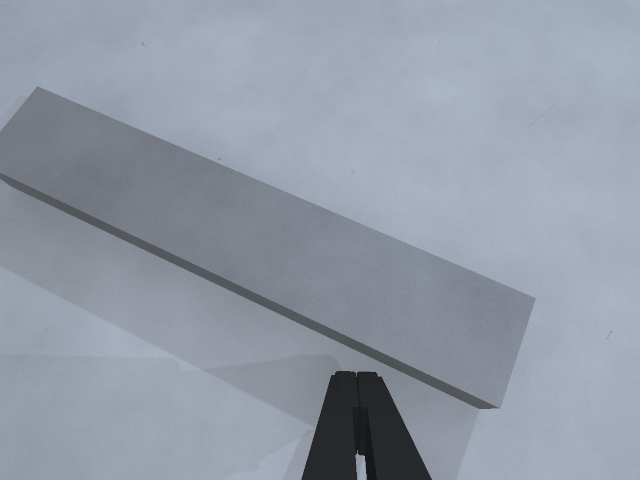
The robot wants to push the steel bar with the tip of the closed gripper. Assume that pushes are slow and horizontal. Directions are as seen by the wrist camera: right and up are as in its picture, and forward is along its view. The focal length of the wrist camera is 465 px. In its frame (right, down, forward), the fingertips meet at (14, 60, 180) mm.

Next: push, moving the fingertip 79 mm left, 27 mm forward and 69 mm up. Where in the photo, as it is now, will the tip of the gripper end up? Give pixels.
(173, 218)

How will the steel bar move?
It slides along with almost no turn.

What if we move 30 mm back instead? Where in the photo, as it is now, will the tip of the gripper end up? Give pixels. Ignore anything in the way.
(362, 424)
